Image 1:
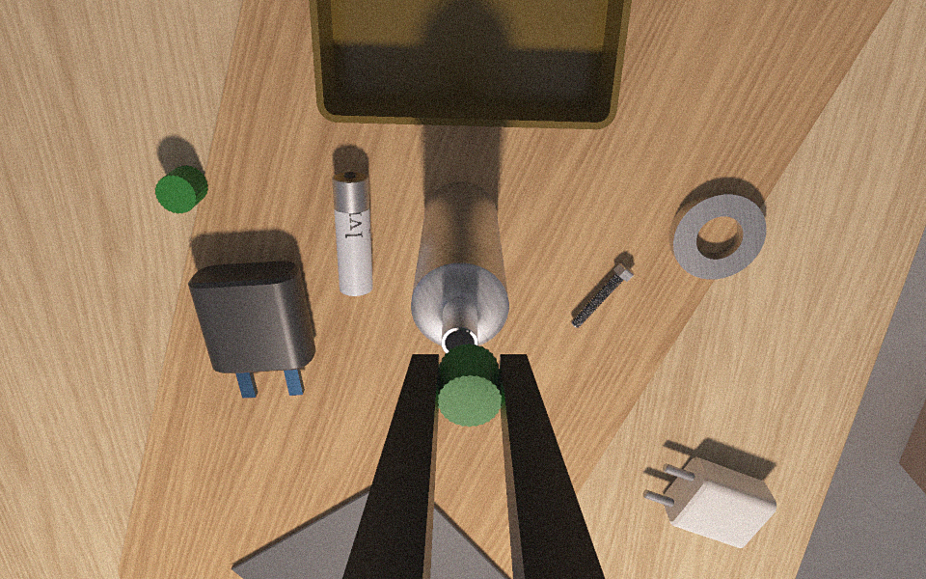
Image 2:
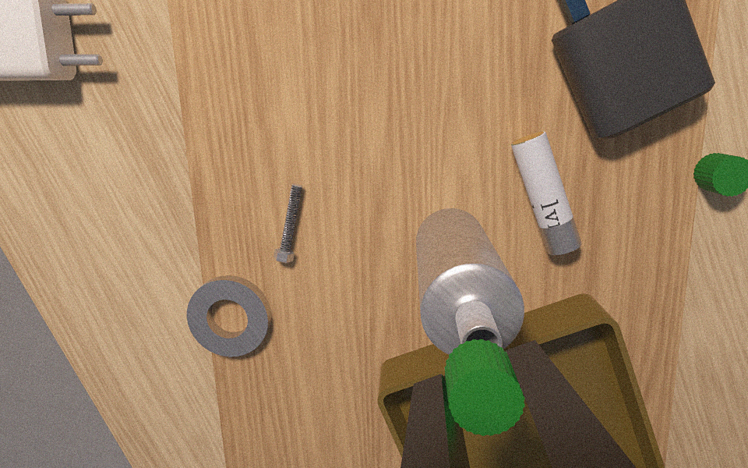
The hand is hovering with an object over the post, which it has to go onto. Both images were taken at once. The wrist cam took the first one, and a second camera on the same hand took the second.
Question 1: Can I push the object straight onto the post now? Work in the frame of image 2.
No. Shift the object 0.3 cm to the right. Then push it straight on.
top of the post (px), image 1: [459, 343]
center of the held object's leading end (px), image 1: [468, 368]
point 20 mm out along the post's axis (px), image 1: [459, 384]
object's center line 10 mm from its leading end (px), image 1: [469, 392]
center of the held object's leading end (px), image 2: [478, 370]
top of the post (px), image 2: [481, 344]
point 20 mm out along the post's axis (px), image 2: [494, 386]
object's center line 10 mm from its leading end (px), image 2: [484, 392]
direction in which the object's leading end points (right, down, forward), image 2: [0.07, -0.23, 0.97]
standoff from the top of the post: 1.2 cm
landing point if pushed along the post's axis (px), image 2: [472, 346]
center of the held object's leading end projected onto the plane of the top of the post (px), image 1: [468, 344]

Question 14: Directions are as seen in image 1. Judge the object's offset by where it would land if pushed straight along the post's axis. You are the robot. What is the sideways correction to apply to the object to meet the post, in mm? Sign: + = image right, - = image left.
-2 mm

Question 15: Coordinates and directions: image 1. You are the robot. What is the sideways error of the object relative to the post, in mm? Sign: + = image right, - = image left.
+2 mm
